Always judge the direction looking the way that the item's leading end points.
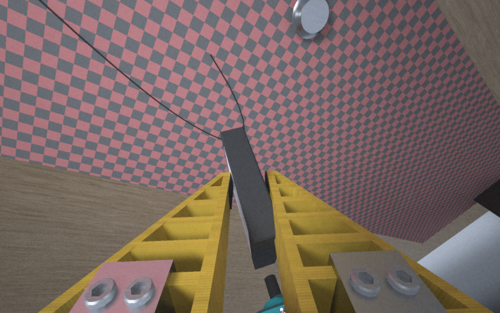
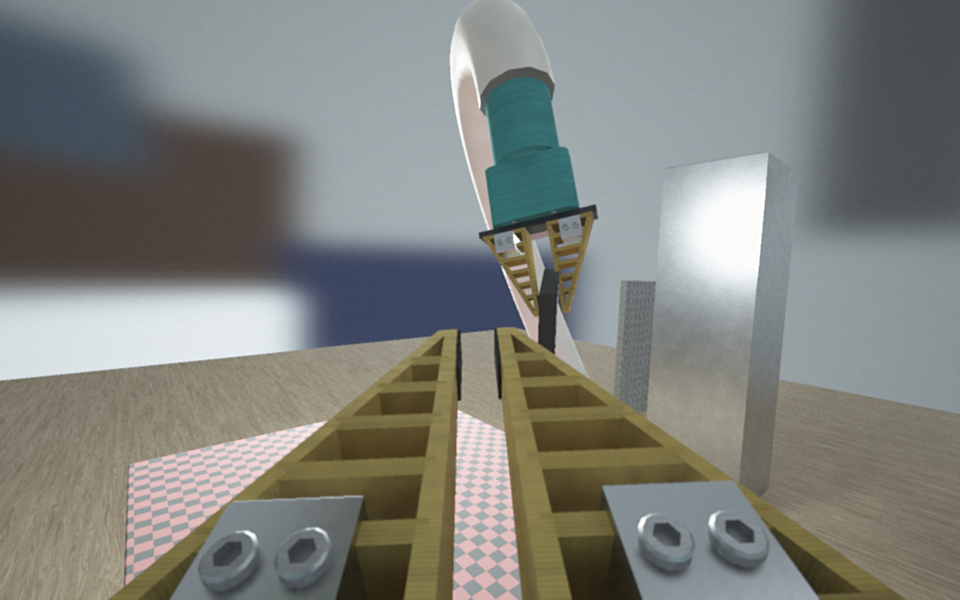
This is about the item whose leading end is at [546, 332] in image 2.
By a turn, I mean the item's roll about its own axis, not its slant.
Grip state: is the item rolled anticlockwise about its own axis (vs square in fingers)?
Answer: Yes
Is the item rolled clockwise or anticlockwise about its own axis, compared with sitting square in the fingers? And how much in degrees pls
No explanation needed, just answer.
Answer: 14° anticlockwise
